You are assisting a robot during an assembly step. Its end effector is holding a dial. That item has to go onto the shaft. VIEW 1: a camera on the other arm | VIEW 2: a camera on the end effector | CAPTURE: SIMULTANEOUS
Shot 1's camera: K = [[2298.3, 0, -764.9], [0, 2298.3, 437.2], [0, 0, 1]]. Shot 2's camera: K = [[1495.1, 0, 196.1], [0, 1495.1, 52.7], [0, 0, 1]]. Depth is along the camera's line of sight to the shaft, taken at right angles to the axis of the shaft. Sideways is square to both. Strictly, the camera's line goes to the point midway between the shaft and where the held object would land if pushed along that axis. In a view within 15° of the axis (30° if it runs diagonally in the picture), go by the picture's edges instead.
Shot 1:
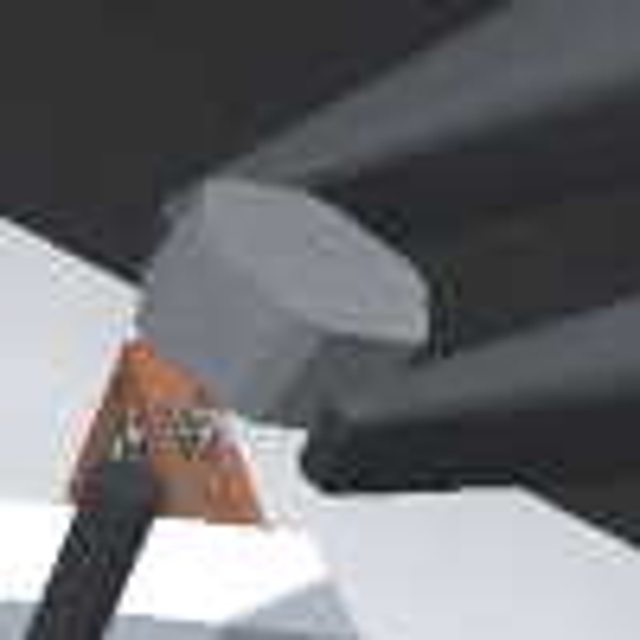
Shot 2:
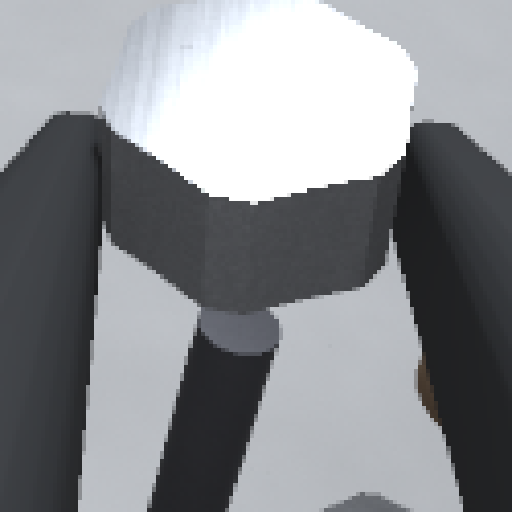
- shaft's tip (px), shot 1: (129, 479)
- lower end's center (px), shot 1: (243, 352)
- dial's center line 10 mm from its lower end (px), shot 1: (296, 282)
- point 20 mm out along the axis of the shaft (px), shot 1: (190, 332)
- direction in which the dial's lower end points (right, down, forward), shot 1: [-0.28, 0.71, 0.65]
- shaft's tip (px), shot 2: (239, 324)
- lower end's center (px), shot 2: (251, 200)
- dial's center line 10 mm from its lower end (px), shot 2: (258, 116)
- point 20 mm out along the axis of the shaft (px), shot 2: (285, 161)
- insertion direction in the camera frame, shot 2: [-0.19, 0.83, 0.52]
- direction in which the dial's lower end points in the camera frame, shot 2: [-0.04, 0.77, 0.64]
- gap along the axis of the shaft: 19 mm
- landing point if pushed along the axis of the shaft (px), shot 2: (208, 356)
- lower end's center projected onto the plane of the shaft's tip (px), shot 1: (183, 490)

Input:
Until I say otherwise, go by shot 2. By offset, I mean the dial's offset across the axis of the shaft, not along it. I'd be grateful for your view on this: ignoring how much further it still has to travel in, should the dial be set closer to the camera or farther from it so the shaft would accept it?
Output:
farther

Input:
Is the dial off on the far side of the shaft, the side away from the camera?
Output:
No

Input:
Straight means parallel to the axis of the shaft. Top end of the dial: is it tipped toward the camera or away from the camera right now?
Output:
toward

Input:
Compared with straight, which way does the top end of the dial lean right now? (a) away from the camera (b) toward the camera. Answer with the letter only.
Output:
b

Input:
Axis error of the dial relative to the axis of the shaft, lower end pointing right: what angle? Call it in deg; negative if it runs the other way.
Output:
+7.0

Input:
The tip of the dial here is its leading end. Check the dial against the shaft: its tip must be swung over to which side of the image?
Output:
Left
